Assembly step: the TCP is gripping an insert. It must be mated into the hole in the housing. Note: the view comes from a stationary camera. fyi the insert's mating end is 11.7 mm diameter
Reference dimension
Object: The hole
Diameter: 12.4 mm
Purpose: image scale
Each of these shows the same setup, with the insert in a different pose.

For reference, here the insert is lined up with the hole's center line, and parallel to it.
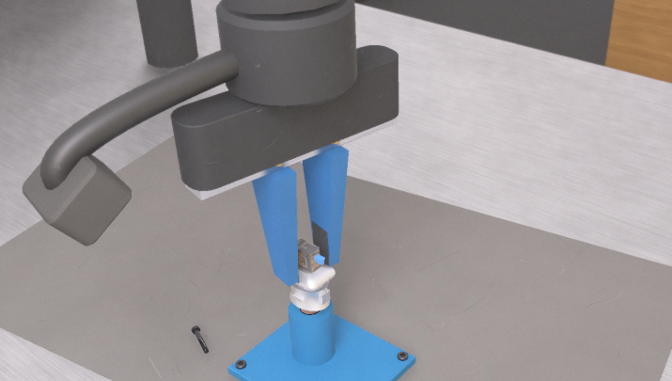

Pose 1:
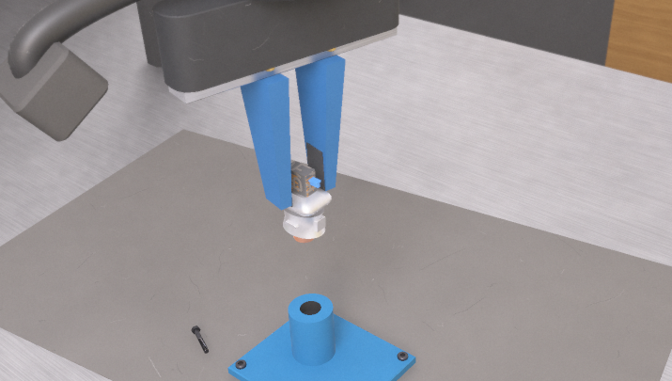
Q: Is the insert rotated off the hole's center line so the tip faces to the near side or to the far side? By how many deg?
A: Far side, 2°
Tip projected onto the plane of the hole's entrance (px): (310, 307)

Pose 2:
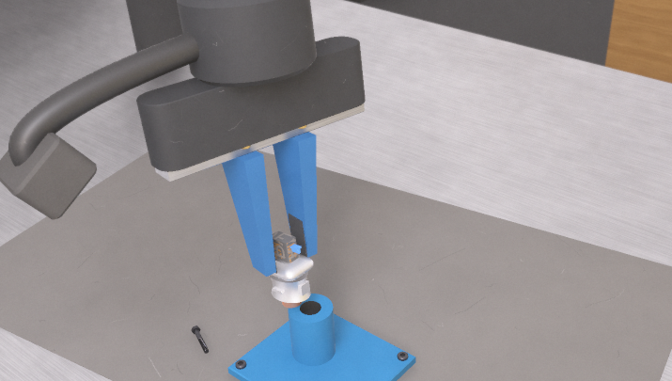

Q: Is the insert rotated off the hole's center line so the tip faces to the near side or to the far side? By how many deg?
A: Near side, 6°
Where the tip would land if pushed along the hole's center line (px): (292, 303)

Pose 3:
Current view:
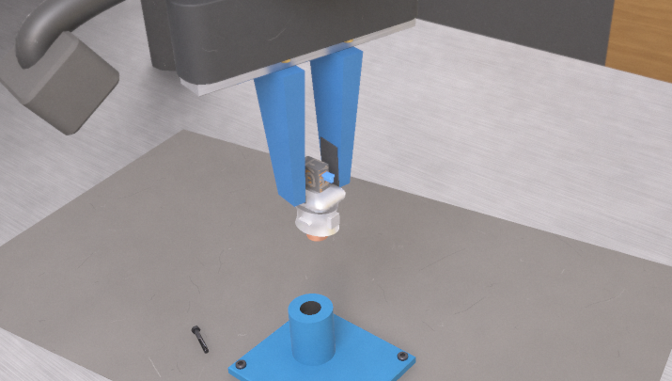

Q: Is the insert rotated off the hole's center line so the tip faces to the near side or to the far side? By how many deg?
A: 0°
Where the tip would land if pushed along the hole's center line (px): (323, 320)

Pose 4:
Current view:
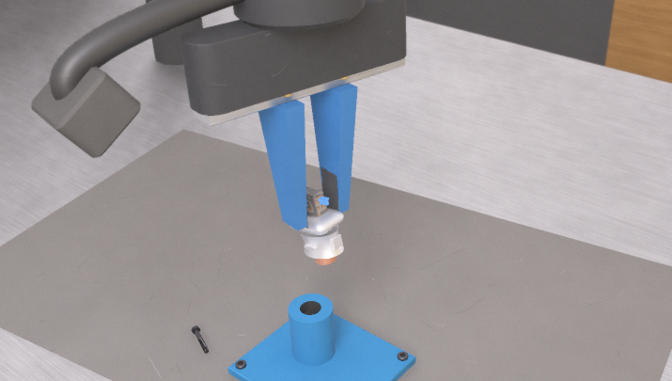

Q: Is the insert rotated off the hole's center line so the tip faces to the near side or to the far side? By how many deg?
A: Near side, 9°
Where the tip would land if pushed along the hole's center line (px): (328, 298)

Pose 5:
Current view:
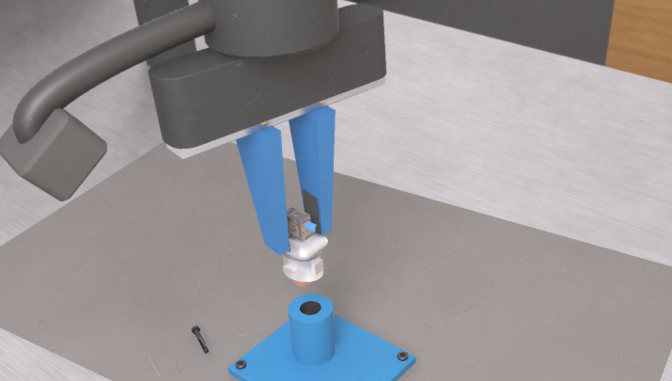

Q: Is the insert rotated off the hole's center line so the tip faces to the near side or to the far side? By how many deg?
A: Near side, 2°
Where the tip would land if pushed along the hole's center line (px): (306, 309)
